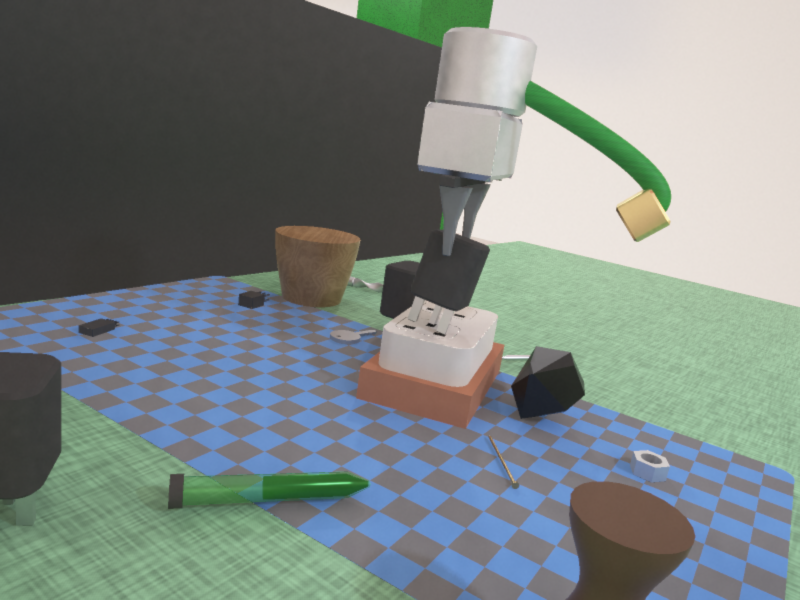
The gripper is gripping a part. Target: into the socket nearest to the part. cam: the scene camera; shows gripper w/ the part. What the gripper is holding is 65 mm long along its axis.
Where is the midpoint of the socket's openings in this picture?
(428, 327)
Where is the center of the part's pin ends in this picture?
(429, 324)
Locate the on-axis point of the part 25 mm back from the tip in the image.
(442, 291)
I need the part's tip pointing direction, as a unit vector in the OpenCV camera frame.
[-0.33, 0.92, 0.19]
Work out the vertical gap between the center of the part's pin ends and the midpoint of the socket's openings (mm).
1.8
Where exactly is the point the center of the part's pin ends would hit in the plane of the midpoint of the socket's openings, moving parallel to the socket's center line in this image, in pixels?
(429, 327)
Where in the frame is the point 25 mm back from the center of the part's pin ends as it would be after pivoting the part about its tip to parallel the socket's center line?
(435, 290)
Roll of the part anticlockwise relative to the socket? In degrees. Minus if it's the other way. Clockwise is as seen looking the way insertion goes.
0.0
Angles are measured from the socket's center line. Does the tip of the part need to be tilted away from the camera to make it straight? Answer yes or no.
yes
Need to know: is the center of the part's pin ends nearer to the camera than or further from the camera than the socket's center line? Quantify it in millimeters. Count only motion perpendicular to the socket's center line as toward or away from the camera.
Hard to tell from this view: somewhere between 4.0 mm nearer and 7.0 mm further. A closer look or another angle would help.
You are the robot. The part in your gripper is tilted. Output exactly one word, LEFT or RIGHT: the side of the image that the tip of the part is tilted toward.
LEFT
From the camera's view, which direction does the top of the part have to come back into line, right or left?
Left
